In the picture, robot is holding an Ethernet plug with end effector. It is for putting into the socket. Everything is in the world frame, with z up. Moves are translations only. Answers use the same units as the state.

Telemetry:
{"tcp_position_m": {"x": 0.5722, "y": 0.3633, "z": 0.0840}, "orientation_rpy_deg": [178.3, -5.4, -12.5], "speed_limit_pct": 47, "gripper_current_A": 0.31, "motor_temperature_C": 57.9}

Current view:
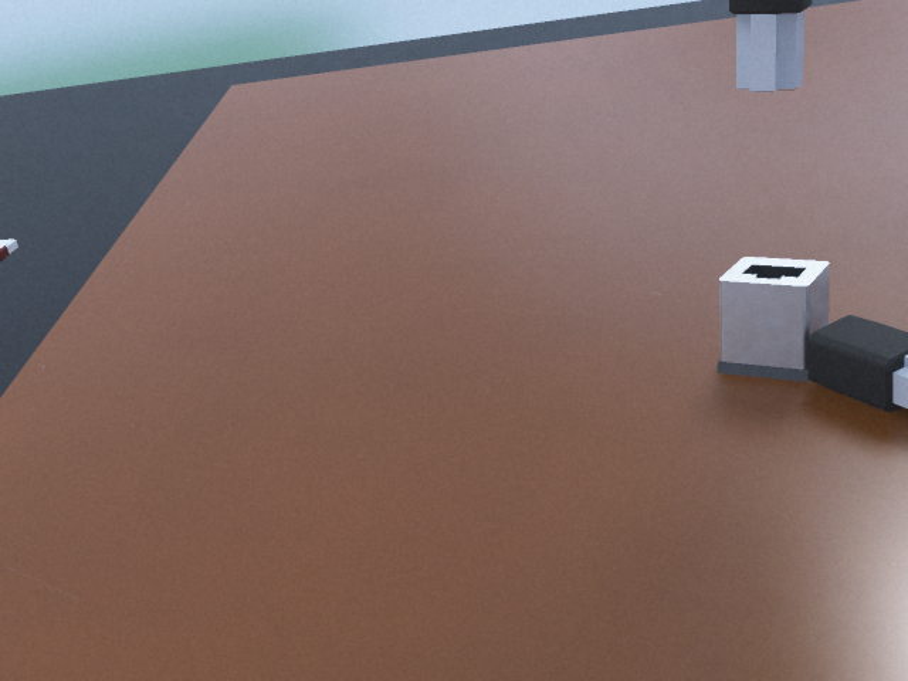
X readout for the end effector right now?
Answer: 0.5722 m

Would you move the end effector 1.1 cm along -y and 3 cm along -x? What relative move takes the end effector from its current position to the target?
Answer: {"x": -0.0300, "y": -0.0110, "z": 0.0000}
